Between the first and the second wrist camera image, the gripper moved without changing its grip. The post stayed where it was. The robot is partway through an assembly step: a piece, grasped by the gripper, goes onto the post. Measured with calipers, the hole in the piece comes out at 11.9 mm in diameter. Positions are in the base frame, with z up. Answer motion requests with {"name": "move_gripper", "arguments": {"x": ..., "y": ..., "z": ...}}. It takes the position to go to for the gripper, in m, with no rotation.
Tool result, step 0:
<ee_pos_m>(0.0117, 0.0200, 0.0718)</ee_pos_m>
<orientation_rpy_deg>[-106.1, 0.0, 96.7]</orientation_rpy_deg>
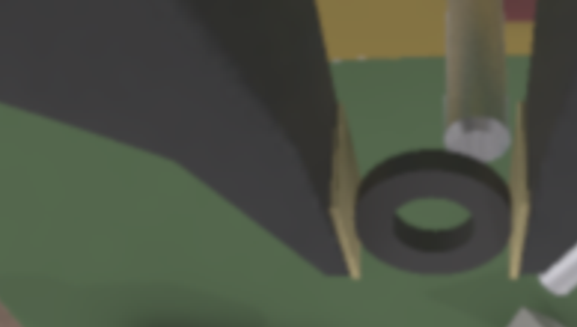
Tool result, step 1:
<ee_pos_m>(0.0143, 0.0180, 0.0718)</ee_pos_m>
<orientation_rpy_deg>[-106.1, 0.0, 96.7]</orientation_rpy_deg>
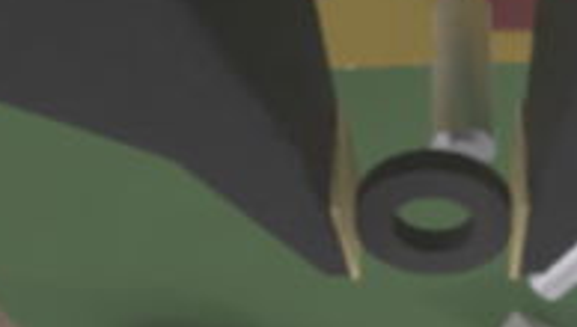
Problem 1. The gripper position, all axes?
(0.0143, 0.0180, 0.0718)

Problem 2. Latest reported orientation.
[-106.1, 0.0, 96.7]

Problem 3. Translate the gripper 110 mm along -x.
{"name": "move_gripper", "arguments": {"x": -0.0957, "y": 0.0180, "z": 0.0718}}

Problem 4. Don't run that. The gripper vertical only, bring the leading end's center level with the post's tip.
{"name": "move_gripper", "arguments": {"x": 0.0143, "y": 0.0180, "z": 0.0553}}
